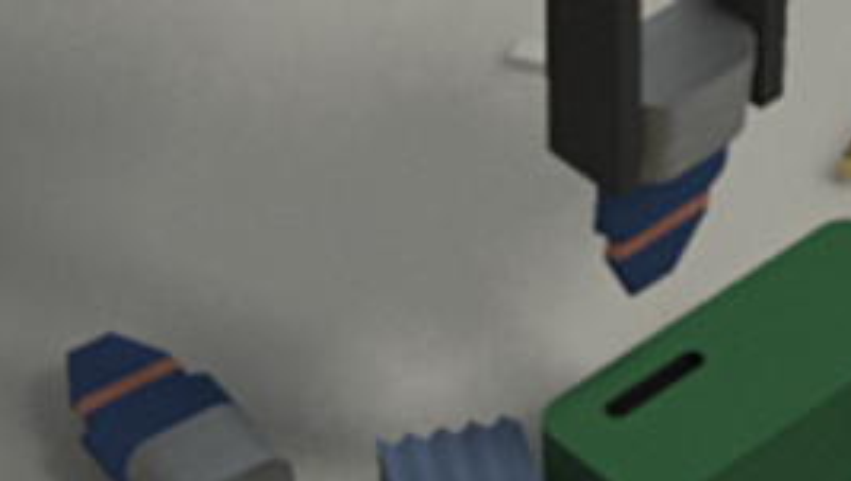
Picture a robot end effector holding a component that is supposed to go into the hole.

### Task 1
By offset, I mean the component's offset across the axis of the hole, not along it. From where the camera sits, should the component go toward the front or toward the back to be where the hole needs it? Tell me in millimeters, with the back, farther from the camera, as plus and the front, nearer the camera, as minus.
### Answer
+2.3 mm

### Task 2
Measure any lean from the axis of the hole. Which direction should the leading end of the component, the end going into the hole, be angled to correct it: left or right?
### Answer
right

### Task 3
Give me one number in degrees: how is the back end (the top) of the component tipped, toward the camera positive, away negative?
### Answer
+4°

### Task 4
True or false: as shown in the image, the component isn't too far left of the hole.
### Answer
False

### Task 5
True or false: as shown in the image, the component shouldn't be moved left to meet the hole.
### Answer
True

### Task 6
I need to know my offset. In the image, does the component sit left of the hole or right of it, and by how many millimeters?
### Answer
Left of it, 0.9 mm
